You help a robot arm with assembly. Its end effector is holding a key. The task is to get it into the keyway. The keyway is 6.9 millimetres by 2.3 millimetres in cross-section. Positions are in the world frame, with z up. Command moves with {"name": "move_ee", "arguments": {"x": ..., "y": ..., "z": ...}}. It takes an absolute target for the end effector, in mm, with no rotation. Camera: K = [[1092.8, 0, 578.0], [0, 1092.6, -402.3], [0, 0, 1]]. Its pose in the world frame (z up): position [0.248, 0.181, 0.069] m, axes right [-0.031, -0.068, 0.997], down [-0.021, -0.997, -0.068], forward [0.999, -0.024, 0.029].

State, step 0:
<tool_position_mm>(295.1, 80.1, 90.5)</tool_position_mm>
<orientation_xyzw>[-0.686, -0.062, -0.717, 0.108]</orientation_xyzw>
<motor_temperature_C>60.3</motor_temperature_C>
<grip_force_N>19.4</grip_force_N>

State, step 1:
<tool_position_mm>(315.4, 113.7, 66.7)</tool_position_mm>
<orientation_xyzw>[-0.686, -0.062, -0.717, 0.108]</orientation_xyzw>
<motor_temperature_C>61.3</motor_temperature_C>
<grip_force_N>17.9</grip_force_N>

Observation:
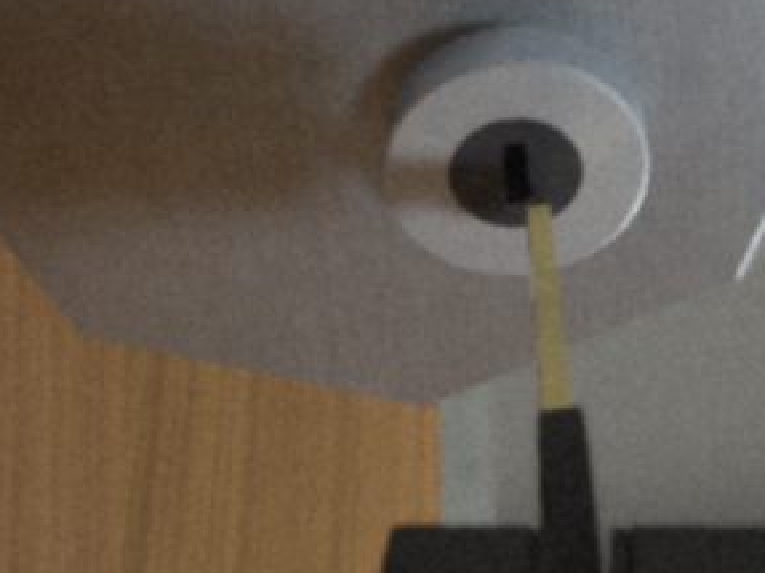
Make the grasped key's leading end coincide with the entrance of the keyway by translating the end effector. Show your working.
Now at (315.4, 113.7, 66.7)
Move by (0.7, 2.8, -1.7)
x: 315.4 + 0.7 = 316.1
y: 113.7 + 2.8 = 116.5
z: 66.7 - 1.7 = 65.0
Answer: {"name": "move_ee", "arguments": {"x": 316.1, "y": 116.5, "z": 65.0}}
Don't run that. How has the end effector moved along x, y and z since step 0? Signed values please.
(20.3, 33.6, -23.8)
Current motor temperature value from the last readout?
61.3 C
